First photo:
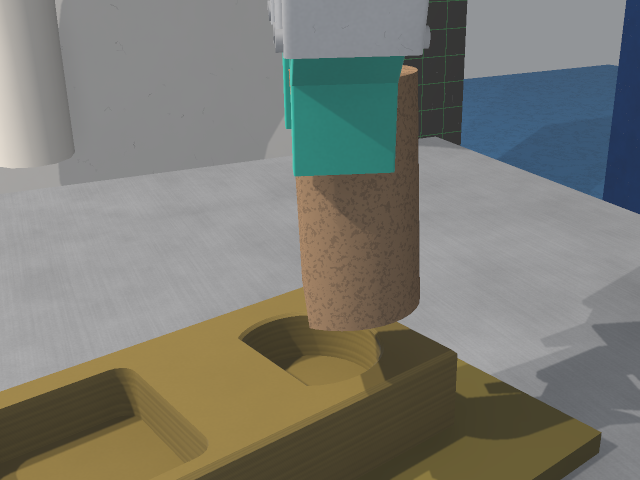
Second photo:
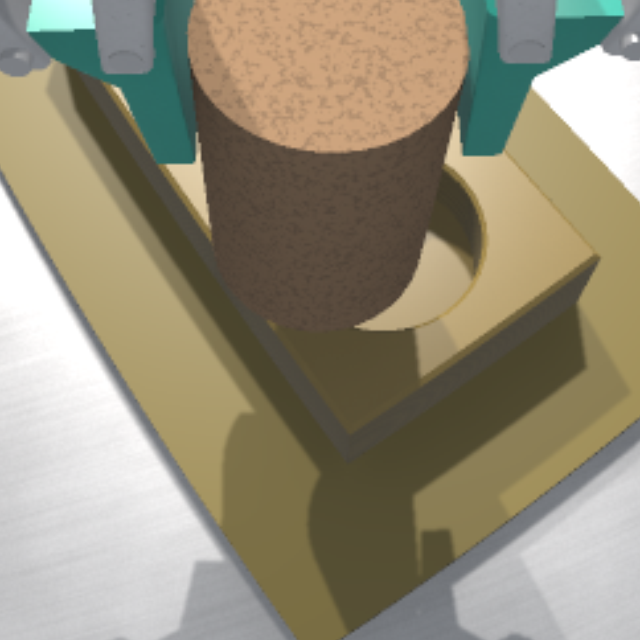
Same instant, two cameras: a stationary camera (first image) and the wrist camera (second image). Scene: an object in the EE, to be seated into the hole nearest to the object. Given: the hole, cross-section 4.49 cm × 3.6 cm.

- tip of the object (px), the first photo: (346, 299)
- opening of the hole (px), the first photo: (308, 345)
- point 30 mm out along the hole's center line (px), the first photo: (305, 256)
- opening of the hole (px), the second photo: (381, 233)
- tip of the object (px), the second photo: (317, 234)
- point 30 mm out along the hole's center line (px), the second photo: (388, 166)
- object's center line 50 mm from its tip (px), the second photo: (326, 85)
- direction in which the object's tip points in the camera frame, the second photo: [-0.03, 0.58, 0.81]
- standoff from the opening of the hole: 22.0 mm
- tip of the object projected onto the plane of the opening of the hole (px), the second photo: (318, 279)
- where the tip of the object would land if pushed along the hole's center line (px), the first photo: (347, 366)
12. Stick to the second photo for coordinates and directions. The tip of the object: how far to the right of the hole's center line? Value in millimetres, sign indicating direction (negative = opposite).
-13.3
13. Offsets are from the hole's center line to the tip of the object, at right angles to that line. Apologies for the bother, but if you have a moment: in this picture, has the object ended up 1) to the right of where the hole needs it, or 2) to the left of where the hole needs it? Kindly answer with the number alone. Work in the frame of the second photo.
2
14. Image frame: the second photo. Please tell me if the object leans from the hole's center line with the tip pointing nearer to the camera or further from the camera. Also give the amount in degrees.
nearer, 2 degrees
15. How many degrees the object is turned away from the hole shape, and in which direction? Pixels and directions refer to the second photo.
33° clockwise
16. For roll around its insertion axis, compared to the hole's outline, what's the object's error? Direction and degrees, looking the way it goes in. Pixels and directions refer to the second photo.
Clockwise 33°
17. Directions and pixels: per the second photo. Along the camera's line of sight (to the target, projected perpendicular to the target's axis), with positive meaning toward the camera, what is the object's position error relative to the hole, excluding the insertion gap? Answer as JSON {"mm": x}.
{"mm": 11.4}
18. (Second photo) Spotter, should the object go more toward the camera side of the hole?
No
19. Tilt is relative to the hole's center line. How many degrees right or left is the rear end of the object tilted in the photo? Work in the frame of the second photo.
2° right.
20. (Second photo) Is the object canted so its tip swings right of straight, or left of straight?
Left
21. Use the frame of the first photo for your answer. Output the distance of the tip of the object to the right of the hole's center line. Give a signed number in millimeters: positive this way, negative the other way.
+11.6
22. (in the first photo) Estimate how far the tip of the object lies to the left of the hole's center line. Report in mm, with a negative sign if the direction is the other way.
-11.6
